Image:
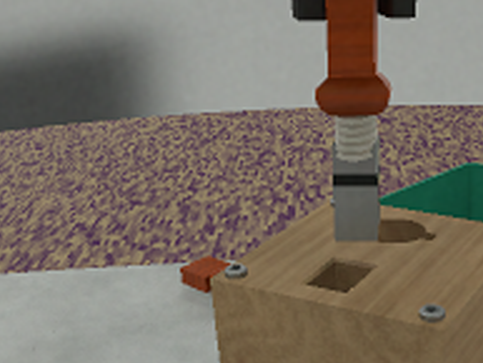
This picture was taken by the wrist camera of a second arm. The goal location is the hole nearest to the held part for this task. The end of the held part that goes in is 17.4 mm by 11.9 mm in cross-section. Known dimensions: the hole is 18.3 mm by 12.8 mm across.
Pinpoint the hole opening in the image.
(340,274)
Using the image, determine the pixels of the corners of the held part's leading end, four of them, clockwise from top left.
(340,225), (378,225), (377,241), (336,241)
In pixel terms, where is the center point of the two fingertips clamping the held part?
(353,16)
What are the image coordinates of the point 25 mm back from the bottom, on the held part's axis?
(356,146)
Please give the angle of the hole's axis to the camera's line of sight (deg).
65
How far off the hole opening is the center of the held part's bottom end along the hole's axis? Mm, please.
10 mm
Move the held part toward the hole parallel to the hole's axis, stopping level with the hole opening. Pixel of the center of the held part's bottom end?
(358,266)
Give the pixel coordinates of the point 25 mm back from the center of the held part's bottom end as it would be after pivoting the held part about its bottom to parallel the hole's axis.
(357,148)
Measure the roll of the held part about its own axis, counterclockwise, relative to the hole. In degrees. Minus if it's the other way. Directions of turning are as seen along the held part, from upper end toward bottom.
+23
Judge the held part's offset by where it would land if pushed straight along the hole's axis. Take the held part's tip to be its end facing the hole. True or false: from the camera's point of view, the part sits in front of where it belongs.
False
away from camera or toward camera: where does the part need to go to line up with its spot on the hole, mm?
toward camera, 5 mm
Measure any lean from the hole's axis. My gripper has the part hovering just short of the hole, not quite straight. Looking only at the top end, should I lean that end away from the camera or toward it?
Toward the camera.
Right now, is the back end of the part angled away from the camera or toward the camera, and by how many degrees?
Away from the camera, 6 degrees
